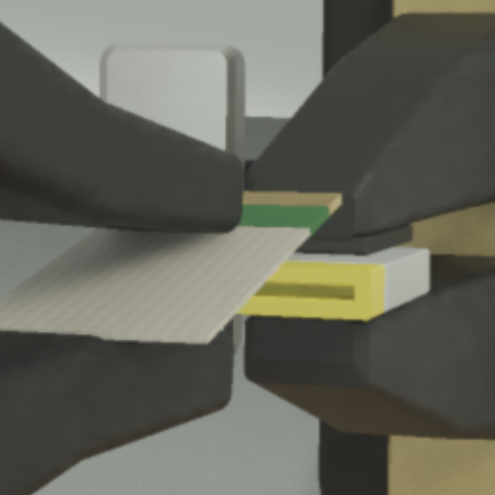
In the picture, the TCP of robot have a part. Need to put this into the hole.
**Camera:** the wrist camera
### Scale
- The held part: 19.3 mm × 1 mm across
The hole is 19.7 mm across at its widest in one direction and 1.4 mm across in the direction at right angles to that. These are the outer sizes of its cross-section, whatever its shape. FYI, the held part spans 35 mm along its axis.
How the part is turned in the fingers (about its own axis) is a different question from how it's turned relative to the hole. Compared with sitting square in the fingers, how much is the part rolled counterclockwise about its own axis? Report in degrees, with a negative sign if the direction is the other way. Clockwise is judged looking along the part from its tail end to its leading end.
1
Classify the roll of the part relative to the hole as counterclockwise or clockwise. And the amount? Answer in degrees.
0 degrees
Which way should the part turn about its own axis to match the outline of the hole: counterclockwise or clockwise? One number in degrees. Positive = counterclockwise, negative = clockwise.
0
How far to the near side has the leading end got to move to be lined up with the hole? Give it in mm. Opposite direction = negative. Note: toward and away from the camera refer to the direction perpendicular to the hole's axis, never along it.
-7.4
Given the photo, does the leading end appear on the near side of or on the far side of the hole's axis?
Near side
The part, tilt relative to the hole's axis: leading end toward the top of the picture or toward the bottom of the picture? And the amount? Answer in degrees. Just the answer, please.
Up, 13 degrees
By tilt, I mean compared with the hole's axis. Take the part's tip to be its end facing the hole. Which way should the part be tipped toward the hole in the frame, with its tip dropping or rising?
dropping
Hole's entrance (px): (264, 290)
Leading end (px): (243, 196)
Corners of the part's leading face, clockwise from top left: (147, 189), (341, 193), (341, 203), (148, 199)
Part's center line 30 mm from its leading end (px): (113, 309)
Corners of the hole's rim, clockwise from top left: (178, 280), (352, 287), (352, 300), (178, 292)
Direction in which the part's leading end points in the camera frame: [0.21, -0.23, 0.95]
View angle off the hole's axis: 22 degrees
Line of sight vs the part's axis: 26 degrees
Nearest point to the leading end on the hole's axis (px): (197, 312)
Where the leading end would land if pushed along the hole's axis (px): (306, 185)
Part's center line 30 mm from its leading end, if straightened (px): (95, 221)
